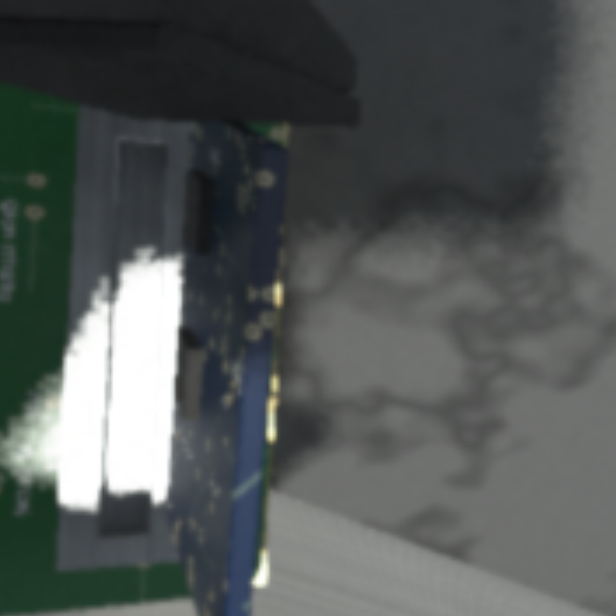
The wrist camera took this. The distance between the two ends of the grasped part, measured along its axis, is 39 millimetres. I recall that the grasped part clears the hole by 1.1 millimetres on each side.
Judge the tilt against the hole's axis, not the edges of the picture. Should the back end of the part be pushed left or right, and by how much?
Left, 5°
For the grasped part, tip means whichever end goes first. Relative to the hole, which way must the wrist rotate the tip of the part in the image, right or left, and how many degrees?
Right, 5 degrees
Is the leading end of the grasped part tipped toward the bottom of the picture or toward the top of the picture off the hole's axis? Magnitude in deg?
10 degrees up
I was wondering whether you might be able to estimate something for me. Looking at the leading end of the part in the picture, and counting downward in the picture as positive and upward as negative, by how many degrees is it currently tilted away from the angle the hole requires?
-10°
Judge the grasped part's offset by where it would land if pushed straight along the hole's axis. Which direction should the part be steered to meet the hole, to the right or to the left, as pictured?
It should be steered to the left.
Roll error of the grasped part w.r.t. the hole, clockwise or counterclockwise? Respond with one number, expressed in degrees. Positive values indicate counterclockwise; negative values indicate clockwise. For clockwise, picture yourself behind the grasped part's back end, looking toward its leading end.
0
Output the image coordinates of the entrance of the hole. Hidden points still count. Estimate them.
(134, 338)
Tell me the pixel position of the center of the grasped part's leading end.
(188, 310)
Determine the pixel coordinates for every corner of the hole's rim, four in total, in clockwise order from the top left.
(119, 138), (168, 144), (148, 534), (99, 537)
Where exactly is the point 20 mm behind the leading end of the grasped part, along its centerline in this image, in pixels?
(217, 360)
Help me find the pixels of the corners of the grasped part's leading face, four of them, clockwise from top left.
(191, 104), (213, 107), (184, 504), (163, 505)
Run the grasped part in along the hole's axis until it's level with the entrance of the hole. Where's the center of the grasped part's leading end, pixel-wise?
(187, 304)
